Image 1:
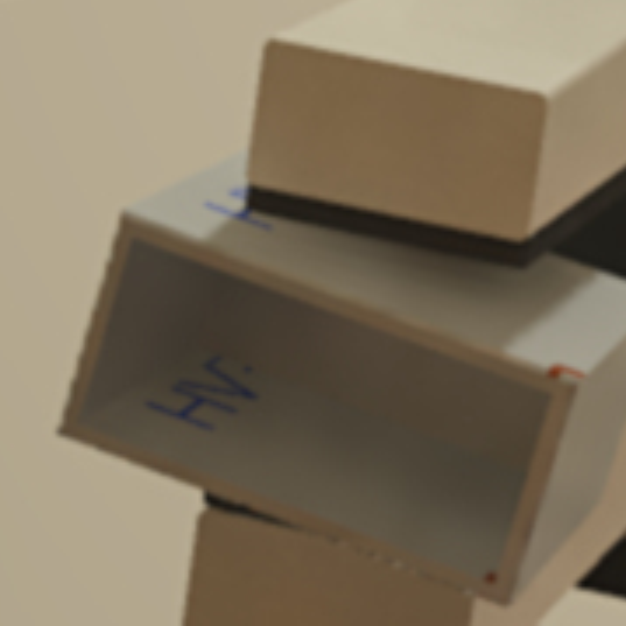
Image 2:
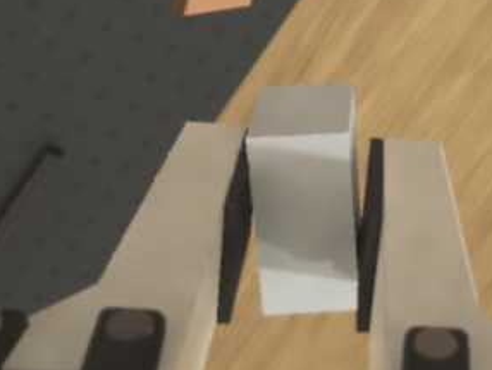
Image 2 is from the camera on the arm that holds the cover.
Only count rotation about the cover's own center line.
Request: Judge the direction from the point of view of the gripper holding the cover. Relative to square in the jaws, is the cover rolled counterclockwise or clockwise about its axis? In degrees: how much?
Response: 8.6° counterclockwise
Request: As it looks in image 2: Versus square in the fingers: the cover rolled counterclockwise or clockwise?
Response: Counterclockwise
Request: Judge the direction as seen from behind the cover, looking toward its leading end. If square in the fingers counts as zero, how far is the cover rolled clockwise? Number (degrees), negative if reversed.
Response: -8.6
